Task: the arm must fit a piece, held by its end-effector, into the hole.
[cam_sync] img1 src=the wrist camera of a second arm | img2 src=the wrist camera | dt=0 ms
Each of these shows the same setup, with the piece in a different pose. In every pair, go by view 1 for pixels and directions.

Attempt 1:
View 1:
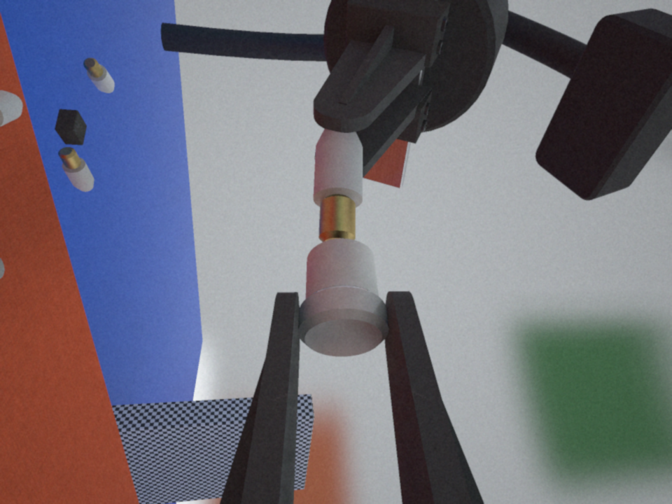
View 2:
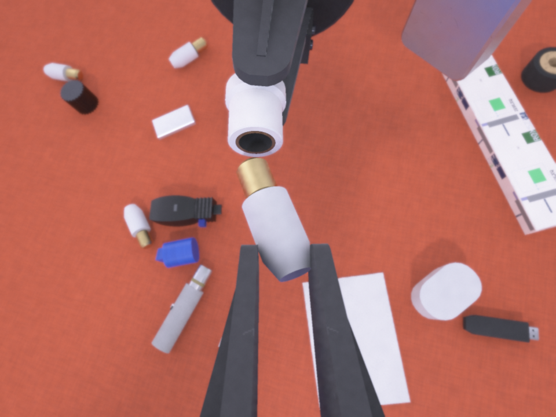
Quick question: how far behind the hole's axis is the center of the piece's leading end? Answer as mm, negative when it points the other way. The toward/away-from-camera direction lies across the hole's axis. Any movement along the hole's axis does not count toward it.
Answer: 2
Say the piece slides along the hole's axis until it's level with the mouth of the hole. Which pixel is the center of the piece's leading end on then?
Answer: [337, 264]

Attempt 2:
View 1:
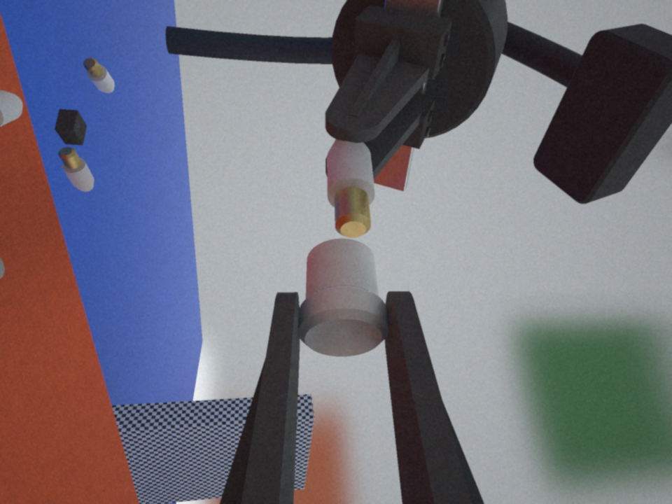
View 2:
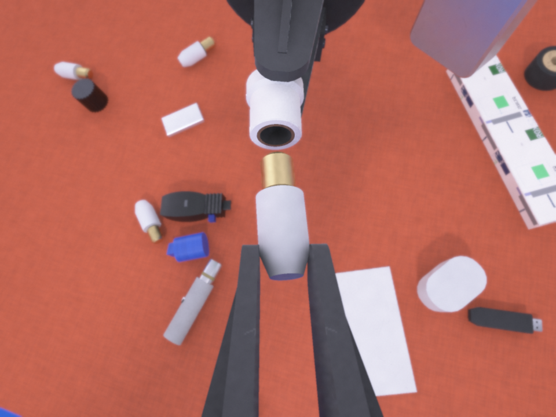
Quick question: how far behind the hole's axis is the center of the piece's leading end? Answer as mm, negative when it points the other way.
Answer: 0
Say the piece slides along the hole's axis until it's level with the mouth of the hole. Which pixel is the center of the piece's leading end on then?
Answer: [355, 260]

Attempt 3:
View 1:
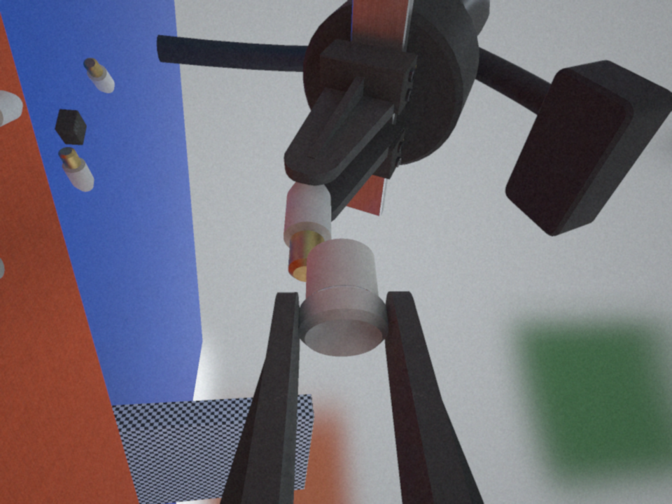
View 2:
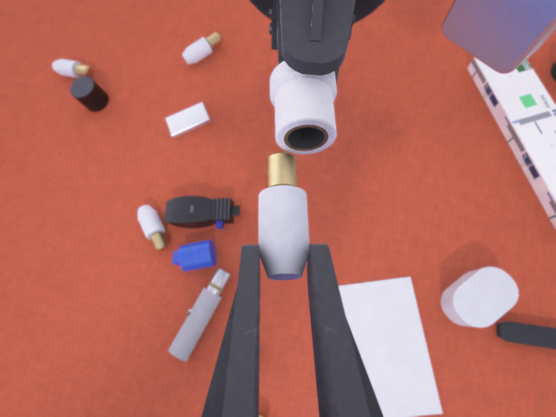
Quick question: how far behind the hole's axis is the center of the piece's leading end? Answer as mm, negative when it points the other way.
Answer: 7
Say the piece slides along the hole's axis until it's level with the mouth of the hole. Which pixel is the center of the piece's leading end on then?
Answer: [306, 276]

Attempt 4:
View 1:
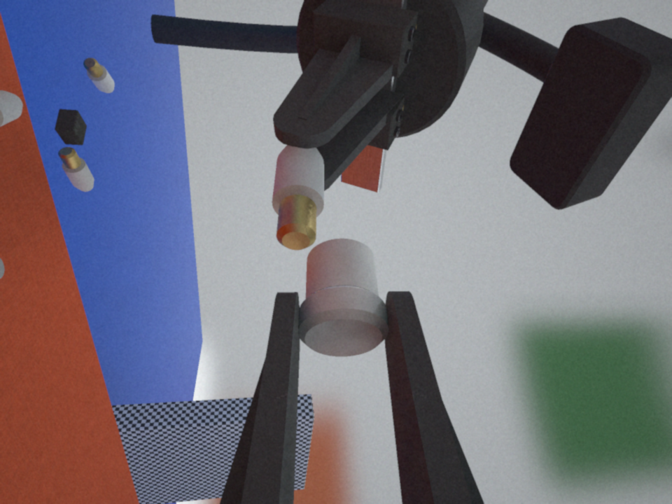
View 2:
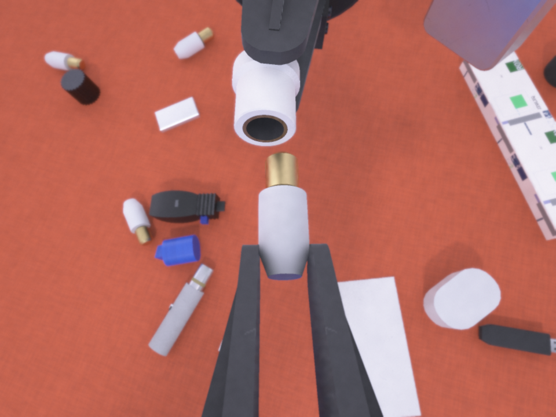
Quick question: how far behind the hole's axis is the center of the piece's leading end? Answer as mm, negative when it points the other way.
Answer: -5
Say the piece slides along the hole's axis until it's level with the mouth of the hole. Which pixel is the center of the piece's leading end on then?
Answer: [295, 247]

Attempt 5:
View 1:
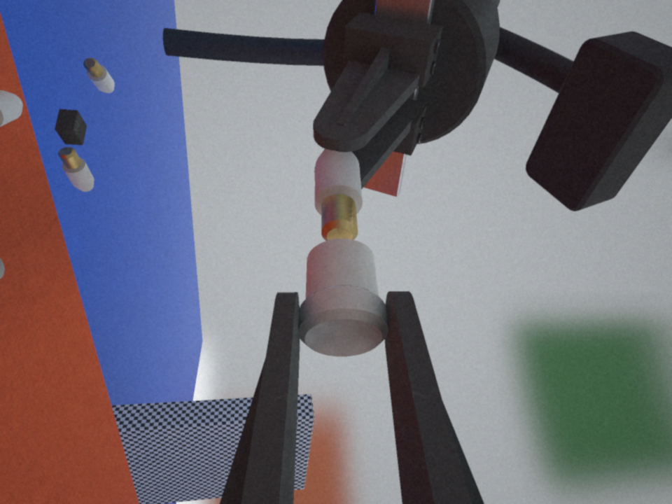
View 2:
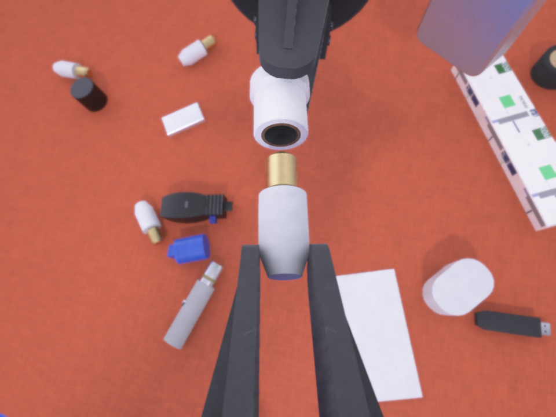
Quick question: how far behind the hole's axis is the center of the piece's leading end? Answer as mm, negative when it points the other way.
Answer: 0
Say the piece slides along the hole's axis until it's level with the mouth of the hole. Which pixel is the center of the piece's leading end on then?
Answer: [340, 260]

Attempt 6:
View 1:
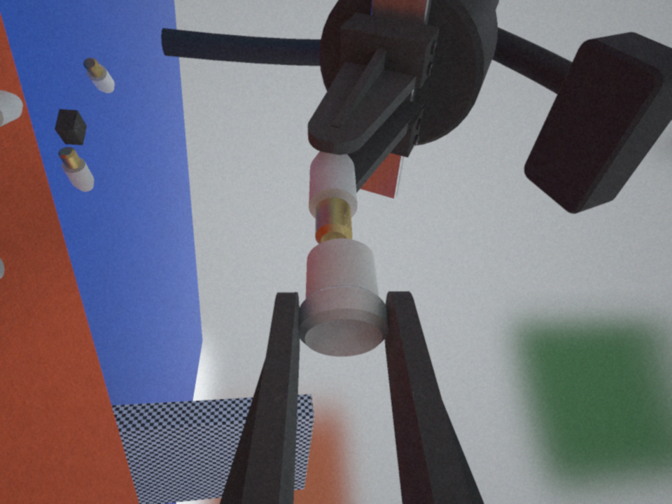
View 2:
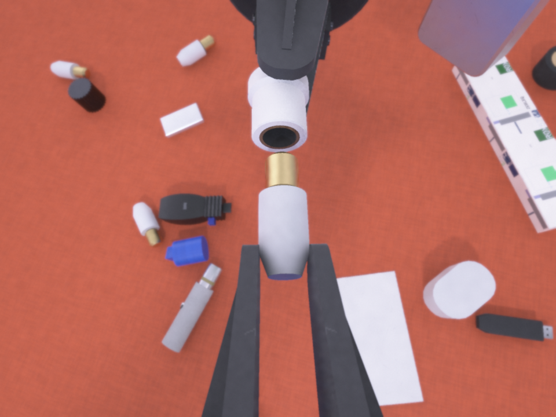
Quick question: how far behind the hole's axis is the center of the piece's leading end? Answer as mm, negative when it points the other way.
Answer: -1
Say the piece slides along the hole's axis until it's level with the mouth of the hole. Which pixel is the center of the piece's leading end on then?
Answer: [334, 258]
